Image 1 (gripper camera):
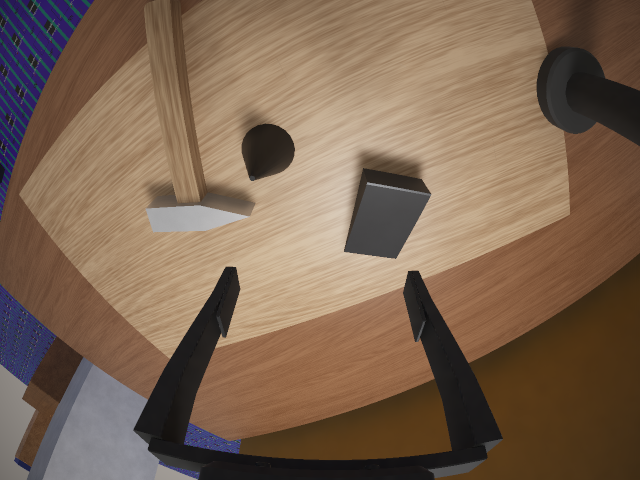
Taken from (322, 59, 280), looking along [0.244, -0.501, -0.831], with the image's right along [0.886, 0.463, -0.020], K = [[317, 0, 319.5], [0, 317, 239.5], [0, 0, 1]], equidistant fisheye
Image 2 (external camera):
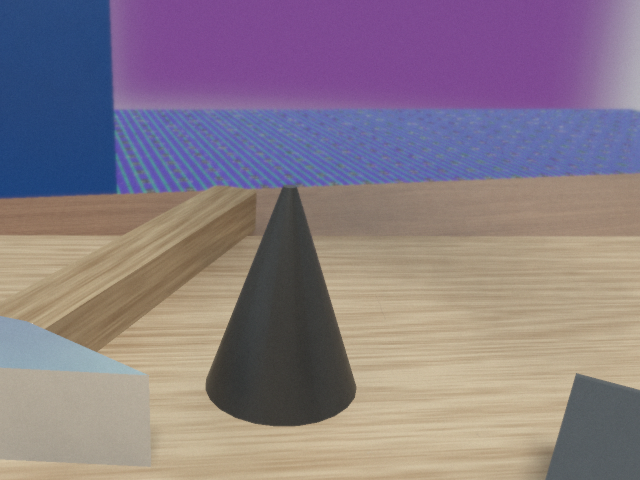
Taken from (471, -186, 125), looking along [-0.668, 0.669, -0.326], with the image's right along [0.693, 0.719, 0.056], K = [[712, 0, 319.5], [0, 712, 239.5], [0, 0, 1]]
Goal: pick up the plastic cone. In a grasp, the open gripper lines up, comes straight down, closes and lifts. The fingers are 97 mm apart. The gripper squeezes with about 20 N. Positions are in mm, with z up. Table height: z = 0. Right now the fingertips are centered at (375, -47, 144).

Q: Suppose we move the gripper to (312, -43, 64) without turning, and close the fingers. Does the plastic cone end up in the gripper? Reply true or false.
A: true
